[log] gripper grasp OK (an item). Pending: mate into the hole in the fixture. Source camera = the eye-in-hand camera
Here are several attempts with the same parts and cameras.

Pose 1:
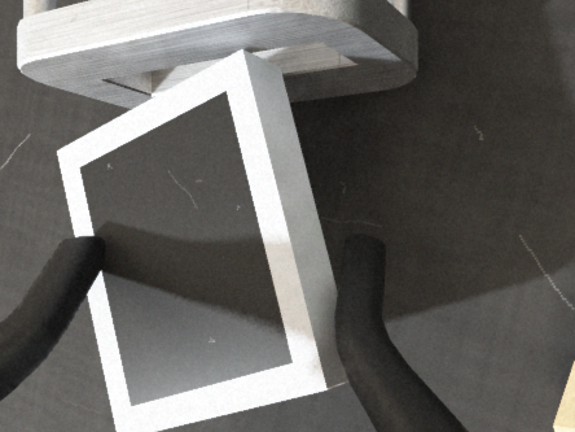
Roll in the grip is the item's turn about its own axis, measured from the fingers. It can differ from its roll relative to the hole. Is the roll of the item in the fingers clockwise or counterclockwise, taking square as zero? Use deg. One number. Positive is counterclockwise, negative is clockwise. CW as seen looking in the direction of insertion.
25

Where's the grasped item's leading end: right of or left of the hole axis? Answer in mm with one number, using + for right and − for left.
-9.9

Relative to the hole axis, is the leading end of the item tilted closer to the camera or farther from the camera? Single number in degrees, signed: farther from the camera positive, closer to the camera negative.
10
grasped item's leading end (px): (163, 109)
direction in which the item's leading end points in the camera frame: [-0.26, -0.96, 0.10]

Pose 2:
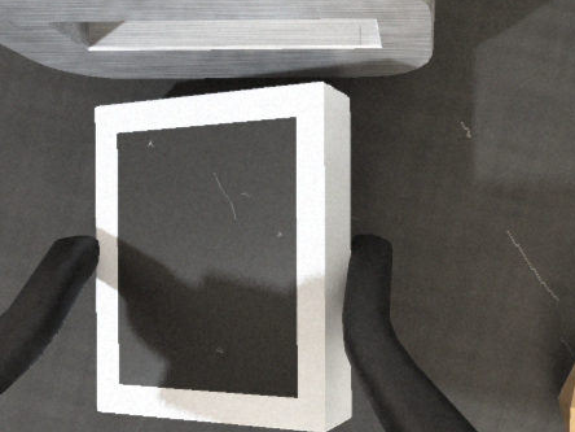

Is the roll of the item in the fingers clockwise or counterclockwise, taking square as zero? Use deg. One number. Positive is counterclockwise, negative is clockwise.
18

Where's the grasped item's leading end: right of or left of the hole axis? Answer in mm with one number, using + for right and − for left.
-0.6

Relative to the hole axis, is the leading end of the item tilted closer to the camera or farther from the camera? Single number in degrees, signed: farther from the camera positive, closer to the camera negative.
0
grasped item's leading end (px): (219, 101)
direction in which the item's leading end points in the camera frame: [0.00, -1.00, -0.01]

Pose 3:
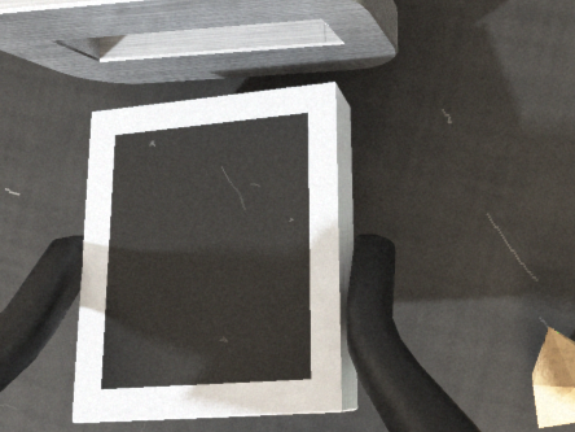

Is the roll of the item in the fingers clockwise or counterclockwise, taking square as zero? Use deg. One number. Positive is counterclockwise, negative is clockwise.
8

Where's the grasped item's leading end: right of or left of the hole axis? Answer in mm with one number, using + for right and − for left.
3.5

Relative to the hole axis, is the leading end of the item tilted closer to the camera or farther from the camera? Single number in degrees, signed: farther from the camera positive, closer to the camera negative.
13
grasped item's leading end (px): (222, 108)
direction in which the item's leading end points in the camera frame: [-0.04, -0.98, 0.20]

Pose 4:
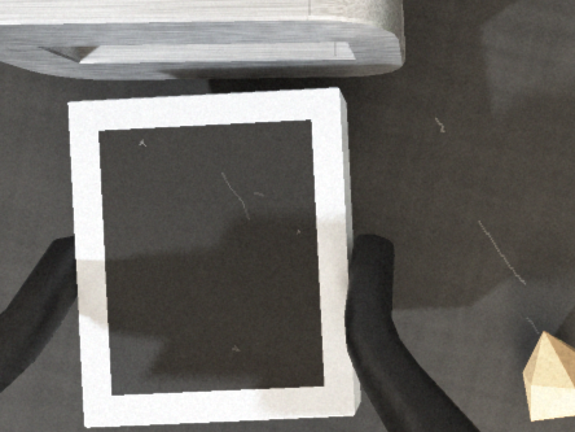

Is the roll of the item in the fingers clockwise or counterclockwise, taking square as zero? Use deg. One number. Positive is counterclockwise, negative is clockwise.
0

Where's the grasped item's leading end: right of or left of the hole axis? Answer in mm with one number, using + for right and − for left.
0.9

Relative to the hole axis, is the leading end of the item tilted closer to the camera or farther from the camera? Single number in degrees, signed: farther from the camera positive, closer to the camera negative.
6
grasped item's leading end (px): (213, 101)
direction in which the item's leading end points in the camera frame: [-0.05, -1.00, -0.01]

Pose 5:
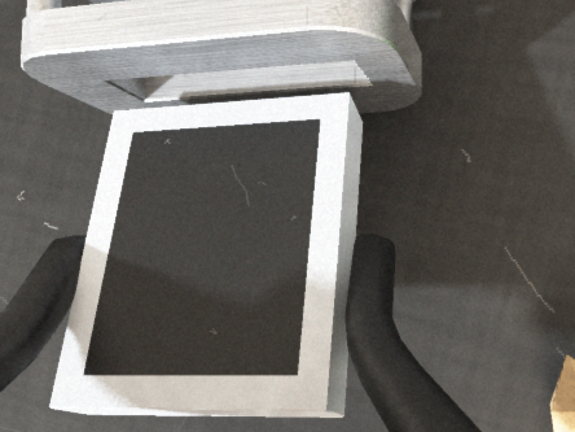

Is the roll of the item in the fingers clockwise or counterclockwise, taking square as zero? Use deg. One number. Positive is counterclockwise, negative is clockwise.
9

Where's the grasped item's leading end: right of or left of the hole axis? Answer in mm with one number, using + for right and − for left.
0.1

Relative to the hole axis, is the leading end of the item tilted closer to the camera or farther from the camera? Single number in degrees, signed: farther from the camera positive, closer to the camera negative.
14
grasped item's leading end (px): (239, 115)
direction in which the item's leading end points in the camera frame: [0.03, -0.94, 0.33]

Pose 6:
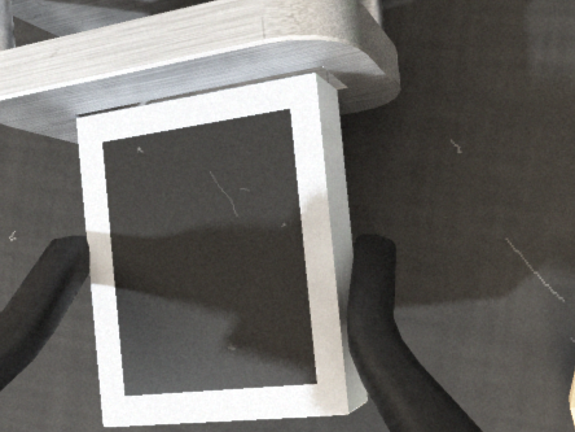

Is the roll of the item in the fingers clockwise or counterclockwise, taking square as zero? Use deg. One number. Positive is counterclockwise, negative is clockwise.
13

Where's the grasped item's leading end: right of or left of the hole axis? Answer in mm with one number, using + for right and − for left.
-0.5

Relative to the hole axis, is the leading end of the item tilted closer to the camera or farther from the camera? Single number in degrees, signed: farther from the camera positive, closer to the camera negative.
0
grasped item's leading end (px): (205, 102)
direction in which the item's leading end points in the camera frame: [-0.10, -0.99, 0.03]

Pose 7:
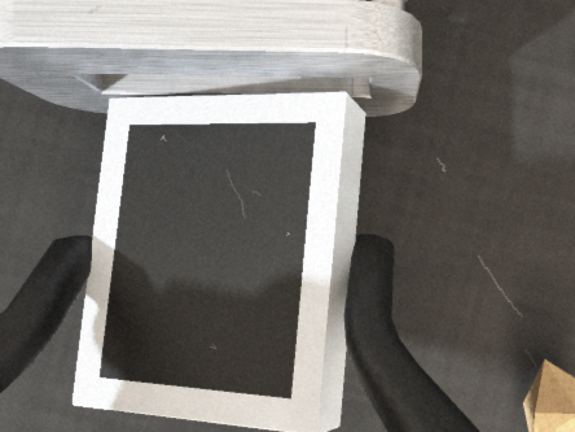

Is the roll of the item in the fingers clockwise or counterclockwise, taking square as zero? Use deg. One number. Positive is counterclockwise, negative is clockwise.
13

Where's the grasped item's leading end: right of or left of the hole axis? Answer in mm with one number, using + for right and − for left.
1.0

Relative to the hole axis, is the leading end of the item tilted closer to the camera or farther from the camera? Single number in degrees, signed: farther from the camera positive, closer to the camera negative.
4
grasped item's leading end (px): (236, 104)
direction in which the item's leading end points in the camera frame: [0.07, -0.99, 0.09]

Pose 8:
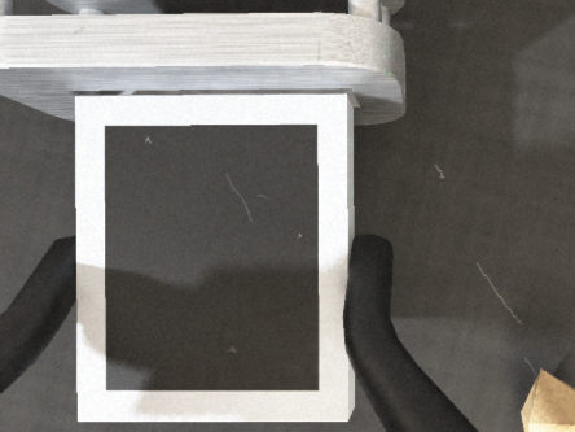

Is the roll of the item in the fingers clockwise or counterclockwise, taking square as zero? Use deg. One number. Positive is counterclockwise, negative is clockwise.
0

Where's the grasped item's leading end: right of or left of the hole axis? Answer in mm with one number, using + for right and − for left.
0.0

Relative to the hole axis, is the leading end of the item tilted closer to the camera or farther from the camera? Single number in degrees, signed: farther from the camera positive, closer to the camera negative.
0
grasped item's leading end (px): (220, 101)
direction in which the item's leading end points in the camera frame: [0.00, -1.00, -0.01]
